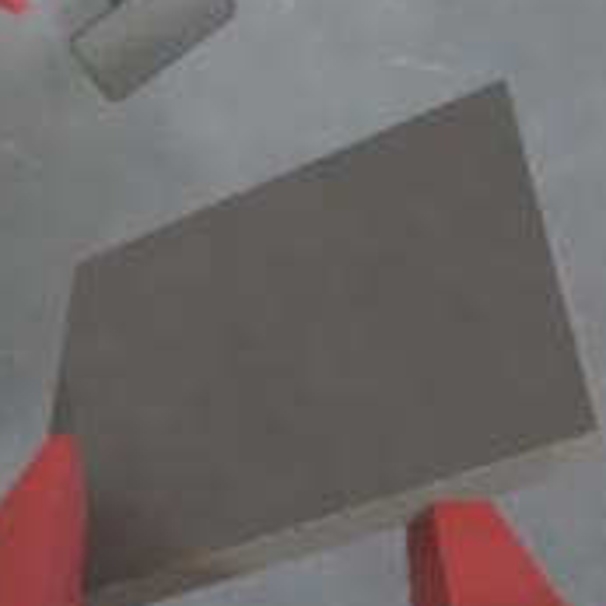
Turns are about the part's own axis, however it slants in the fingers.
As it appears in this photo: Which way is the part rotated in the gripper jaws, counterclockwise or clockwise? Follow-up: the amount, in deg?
counterclockwise, 29°
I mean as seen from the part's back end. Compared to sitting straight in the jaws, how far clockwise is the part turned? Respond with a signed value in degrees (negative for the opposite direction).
-29
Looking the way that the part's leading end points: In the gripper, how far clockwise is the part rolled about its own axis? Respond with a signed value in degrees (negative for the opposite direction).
-29
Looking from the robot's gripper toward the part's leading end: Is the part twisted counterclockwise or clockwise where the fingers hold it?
counterclockwise
